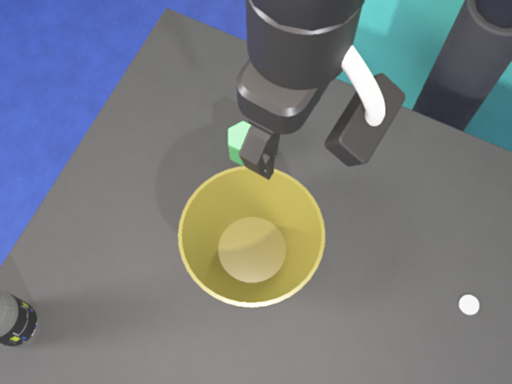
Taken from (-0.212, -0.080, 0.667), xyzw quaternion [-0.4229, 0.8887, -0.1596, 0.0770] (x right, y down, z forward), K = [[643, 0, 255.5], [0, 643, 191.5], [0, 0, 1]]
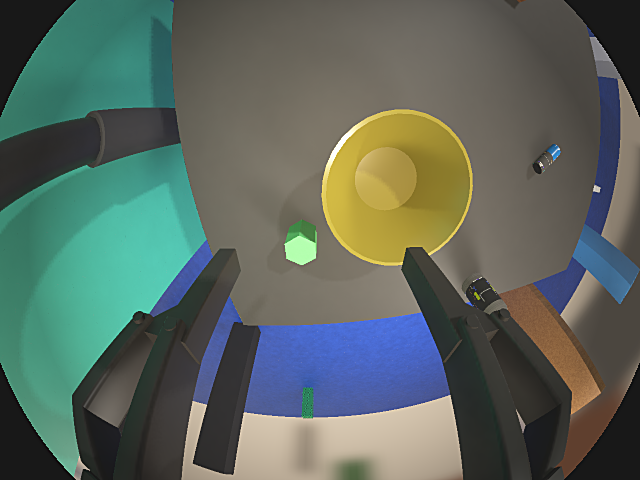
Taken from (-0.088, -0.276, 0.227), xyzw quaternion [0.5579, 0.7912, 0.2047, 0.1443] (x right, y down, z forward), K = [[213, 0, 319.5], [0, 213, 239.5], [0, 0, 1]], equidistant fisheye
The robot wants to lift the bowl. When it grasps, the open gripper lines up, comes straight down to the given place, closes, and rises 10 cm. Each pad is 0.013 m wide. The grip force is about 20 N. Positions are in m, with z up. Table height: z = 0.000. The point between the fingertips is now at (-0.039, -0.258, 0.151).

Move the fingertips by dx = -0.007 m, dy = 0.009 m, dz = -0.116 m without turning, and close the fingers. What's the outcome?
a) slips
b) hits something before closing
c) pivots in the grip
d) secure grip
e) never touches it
c

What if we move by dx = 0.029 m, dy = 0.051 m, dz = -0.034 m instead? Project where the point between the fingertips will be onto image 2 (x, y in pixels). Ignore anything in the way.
(375, 284)

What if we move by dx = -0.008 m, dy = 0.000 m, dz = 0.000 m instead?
(327, 246)
